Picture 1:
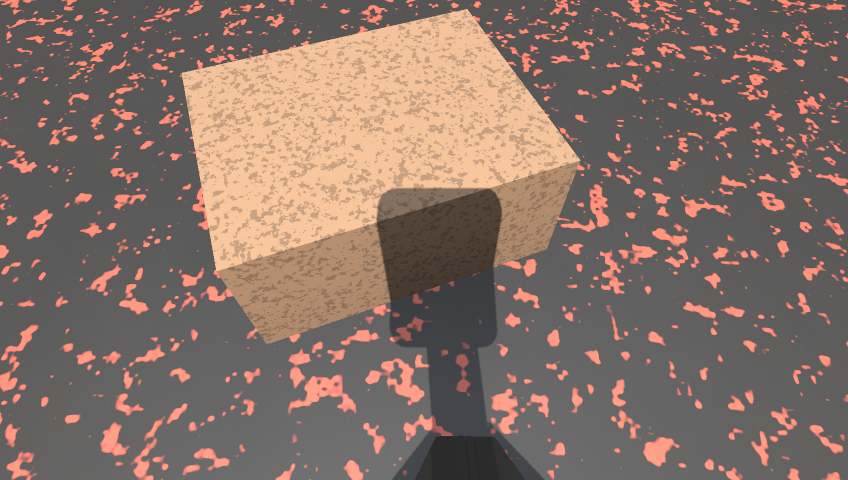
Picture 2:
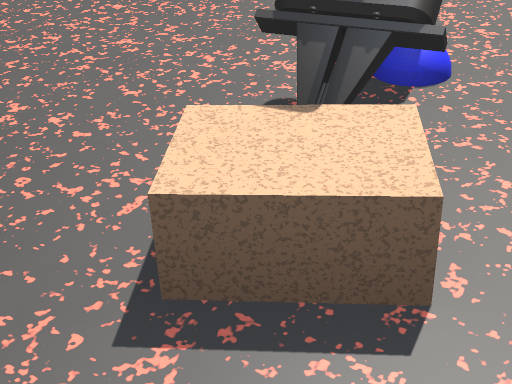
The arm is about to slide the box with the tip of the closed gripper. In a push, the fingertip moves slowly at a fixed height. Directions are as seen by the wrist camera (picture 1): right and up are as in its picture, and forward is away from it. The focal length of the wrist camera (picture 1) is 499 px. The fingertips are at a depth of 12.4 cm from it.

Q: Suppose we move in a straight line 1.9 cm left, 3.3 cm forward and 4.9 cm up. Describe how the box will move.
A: It slides along with almost no turn.

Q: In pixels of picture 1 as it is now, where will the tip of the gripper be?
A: (396, 245)

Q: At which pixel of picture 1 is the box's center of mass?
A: (373, 165)

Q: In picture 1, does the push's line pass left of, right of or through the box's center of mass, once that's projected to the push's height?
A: Through it

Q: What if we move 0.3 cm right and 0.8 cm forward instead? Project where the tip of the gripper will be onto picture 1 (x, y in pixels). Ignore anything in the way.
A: (474, 430)
